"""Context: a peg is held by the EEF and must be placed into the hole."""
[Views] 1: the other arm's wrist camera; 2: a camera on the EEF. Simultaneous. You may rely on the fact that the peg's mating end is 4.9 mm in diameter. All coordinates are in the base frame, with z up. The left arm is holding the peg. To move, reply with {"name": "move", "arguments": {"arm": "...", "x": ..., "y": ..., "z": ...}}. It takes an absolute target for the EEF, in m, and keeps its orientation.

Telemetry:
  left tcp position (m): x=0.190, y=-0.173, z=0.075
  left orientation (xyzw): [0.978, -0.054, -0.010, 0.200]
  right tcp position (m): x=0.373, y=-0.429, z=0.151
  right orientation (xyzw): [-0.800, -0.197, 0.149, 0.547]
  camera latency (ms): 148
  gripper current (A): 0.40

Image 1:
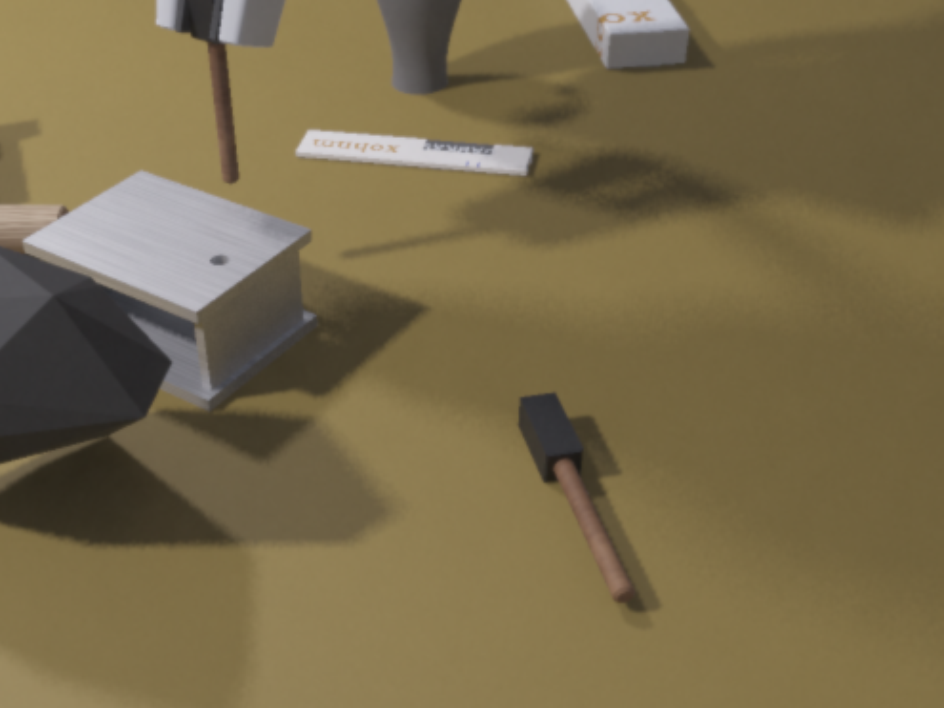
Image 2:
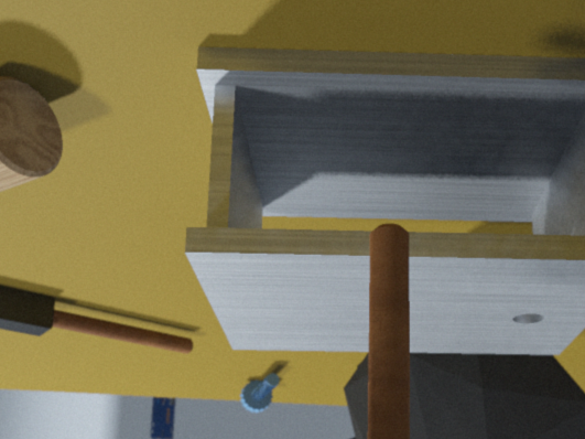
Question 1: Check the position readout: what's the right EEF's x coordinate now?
0.373
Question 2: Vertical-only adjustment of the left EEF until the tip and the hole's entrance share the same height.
{"name": "move", "arguments": {"arm": "left", "x": 0.190, "y": -0.173, "z": 0.075}}
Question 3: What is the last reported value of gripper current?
0.40 A
